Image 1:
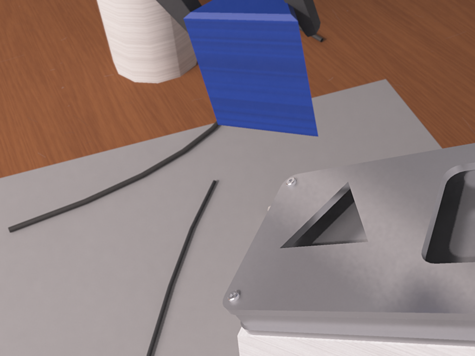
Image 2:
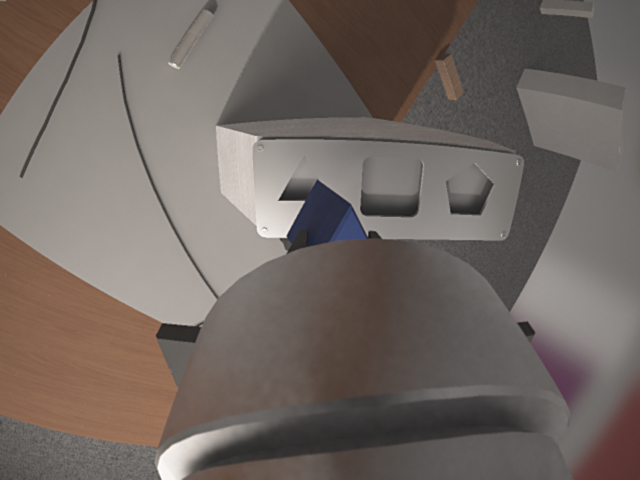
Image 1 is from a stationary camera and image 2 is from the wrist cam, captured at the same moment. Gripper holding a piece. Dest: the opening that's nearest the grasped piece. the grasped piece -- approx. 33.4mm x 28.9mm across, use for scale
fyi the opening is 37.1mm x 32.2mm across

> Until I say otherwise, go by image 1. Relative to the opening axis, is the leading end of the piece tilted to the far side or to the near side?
far side
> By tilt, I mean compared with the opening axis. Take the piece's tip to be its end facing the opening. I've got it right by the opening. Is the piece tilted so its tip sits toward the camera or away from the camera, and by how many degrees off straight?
Tip away from the camera, 15.2°
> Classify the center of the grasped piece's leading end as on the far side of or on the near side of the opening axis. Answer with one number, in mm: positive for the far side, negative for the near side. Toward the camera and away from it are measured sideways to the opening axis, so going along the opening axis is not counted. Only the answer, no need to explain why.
-6
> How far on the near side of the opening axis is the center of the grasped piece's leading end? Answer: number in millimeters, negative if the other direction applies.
6
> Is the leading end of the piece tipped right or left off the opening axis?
left
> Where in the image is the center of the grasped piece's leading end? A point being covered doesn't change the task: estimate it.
[278, 113]
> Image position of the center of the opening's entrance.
[330, 222]
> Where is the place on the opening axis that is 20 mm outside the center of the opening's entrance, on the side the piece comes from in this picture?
[303, 183]
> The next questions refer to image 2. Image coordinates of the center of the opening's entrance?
[304, 186]
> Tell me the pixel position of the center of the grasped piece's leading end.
[315, 213]
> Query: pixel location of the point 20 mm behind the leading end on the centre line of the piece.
[330, 229]
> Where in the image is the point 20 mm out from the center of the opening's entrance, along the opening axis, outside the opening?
[302, 195]
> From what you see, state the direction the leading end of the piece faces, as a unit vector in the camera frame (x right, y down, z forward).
[-0.37, -0.42, 0.83]
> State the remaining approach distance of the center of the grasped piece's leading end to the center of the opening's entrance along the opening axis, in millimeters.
50 mm
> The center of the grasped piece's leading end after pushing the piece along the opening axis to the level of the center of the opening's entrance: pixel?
[316, 186]
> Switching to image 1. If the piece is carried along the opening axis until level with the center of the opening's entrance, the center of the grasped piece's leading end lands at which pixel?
[350, 221]
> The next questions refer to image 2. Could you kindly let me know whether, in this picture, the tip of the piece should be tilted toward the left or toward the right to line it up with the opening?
The tip should be tilted toward the right.
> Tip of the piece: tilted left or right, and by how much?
Left by 21.8°
